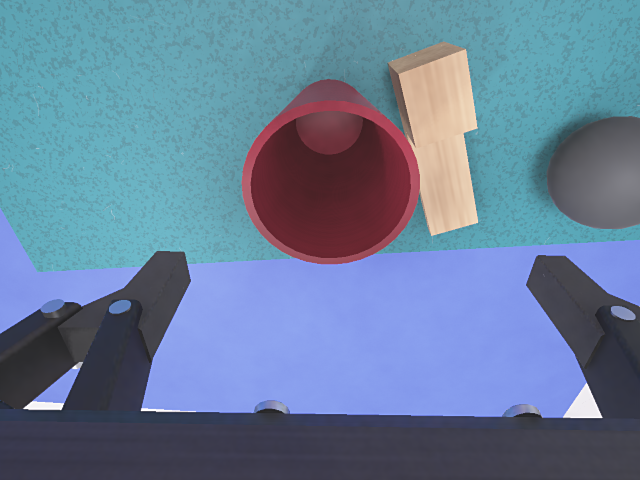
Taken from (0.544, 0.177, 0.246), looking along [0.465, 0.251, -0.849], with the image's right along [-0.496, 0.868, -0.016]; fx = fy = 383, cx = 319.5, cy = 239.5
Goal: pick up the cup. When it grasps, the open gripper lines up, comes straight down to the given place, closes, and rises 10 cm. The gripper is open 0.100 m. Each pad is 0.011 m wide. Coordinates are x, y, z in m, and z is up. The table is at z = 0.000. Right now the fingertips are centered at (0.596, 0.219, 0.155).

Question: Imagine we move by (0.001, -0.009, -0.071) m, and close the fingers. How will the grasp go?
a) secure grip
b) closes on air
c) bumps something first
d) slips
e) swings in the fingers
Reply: a
